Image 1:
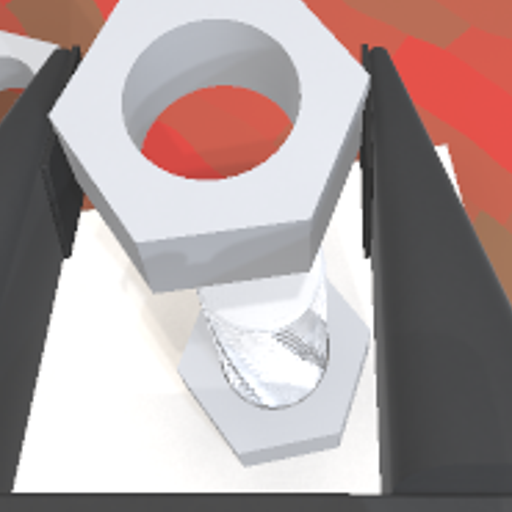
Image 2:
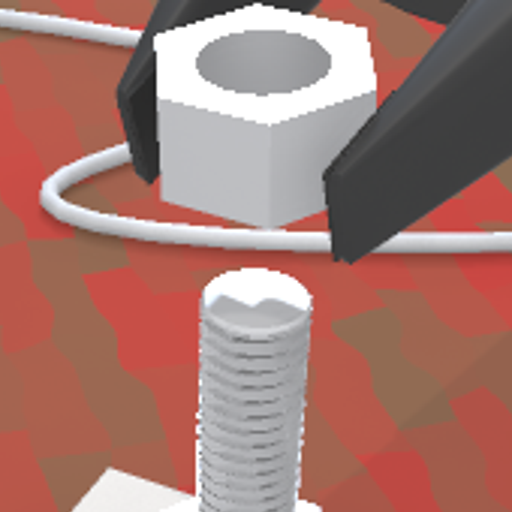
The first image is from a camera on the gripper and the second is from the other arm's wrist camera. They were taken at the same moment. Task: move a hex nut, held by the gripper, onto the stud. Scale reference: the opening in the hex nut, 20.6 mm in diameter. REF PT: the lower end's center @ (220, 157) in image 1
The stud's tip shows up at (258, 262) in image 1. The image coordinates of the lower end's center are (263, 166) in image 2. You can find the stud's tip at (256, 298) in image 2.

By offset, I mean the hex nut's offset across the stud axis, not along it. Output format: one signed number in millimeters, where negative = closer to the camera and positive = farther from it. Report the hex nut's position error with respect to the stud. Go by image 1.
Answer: 6
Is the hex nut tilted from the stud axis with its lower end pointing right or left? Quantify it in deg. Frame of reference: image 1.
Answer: left, 2°
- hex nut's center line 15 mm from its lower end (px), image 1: (212, 103)
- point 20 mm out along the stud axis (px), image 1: (250, 216)
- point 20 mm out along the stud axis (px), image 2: (261, 191)
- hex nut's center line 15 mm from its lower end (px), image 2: (263, 74)
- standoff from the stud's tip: 28 mm
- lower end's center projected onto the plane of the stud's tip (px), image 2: (256, 318)
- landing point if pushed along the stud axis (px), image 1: (236, 228)
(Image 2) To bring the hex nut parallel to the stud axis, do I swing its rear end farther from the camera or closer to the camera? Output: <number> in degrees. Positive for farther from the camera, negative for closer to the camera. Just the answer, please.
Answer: 1
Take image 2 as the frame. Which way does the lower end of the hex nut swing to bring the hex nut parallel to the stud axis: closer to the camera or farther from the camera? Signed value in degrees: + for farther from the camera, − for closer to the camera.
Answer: -1
